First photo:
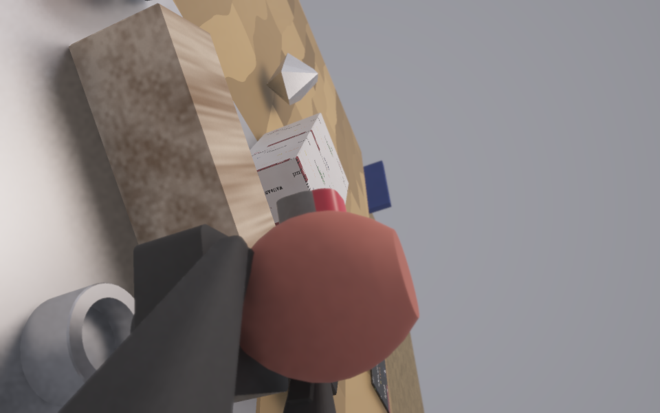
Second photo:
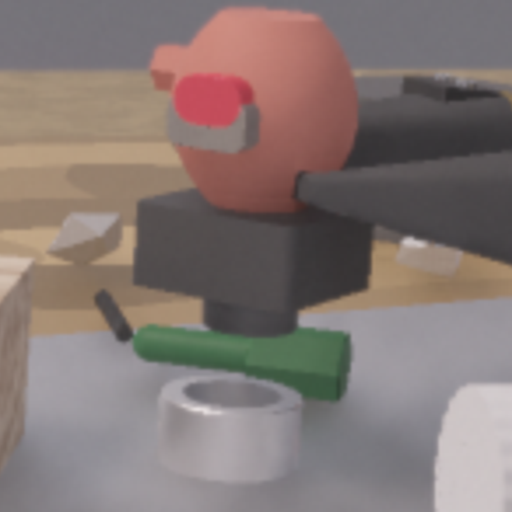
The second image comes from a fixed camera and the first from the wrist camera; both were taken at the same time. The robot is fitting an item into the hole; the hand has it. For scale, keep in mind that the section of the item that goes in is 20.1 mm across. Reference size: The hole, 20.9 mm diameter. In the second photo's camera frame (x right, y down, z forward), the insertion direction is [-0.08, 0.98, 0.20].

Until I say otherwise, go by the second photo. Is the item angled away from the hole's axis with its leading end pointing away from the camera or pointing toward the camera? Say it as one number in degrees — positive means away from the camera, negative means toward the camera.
-1
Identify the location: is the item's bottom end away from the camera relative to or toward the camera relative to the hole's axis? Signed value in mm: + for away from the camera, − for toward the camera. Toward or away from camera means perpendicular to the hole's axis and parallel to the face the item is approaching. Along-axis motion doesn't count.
2.8
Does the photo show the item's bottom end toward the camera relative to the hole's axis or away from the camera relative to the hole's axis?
away
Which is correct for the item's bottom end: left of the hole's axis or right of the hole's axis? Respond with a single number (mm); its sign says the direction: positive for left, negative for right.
-2.6
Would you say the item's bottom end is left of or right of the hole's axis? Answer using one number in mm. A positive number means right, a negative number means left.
2.6
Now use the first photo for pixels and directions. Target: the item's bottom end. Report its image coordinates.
[156, 337]
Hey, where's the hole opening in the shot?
[113, 336]
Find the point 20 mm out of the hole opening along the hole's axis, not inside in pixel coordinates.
[177, 317]
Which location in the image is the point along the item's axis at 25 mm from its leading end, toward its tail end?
[244, 314]
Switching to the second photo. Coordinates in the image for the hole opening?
[232, 393]
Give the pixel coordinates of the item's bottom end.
[249, 327]
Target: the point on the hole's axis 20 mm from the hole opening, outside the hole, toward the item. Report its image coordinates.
[238, 300]
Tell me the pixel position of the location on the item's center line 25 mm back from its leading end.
[257, 208]
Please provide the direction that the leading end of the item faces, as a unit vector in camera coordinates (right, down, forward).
[-0.07, 0.98, 0.18]
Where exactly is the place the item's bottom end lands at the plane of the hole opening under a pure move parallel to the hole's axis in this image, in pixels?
[244, 391]
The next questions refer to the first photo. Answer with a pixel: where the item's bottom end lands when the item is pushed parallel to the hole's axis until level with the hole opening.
[111, 350]
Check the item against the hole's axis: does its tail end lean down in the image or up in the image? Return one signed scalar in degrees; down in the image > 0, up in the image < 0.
1
